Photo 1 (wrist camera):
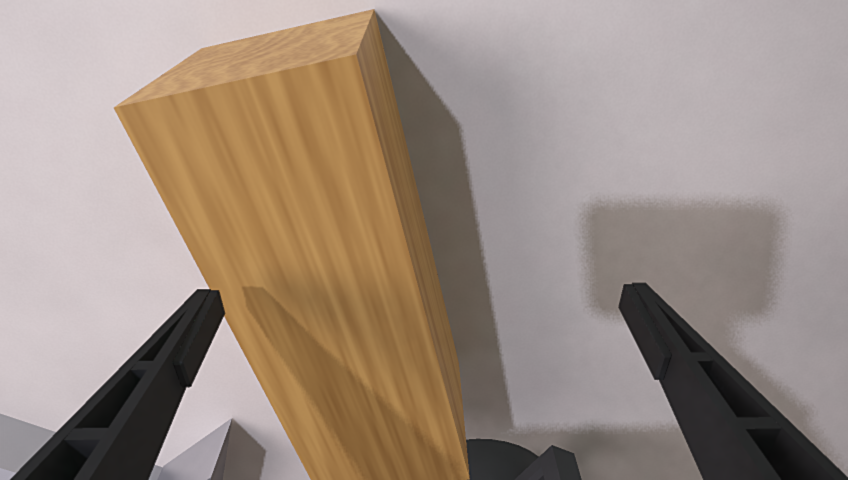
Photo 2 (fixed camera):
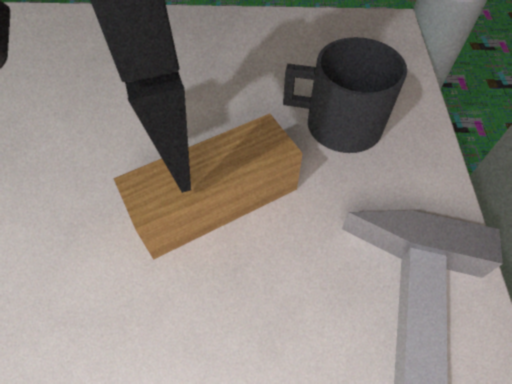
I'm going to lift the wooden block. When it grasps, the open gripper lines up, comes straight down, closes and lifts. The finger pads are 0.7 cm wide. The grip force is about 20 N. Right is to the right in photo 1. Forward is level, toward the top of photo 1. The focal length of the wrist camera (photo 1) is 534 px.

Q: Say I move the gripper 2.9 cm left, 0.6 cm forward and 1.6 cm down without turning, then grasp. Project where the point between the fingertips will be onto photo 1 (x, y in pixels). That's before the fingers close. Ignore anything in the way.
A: (308, 239)

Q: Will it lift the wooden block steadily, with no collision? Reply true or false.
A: true

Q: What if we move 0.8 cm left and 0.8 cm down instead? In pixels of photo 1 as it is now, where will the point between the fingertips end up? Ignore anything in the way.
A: (390, 279)

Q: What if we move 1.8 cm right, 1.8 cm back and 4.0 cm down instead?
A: (477, 264)
